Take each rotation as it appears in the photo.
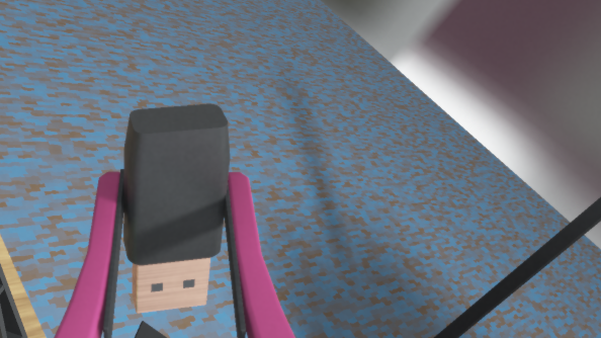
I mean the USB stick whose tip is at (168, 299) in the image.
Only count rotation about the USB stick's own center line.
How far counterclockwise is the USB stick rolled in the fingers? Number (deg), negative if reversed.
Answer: 12
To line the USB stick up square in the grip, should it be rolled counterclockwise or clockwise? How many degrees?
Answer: Clockwise, 12°
